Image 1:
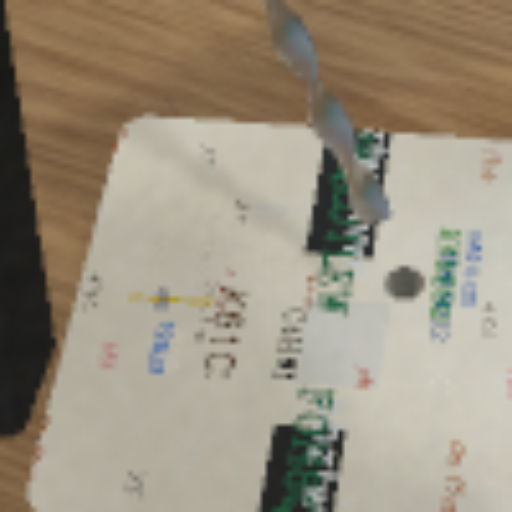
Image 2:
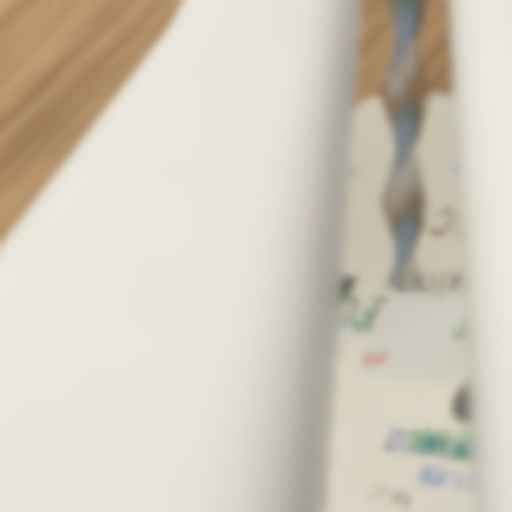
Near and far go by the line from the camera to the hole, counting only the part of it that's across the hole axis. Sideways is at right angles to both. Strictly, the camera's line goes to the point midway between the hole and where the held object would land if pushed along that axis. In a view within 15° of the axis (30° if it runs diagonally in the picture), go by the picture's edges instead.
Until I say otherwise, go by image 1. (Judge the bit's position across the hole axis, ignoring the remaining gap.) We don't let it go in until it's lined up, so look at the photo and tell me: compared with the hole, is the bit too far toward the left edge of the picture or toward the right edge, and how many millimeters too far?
Toward the left edge, 3 mm
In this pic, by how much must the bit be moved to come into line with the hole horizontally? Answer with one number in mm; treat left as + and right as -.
-3 mm
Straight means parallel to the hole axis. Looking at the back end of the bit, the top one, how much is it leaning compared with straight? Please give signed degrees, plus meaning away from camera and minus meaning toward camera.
+25°
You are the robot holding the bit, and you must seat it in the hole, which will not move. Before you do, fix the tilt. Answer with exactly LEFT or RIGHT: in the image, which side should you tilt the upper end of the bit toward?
RIGHT
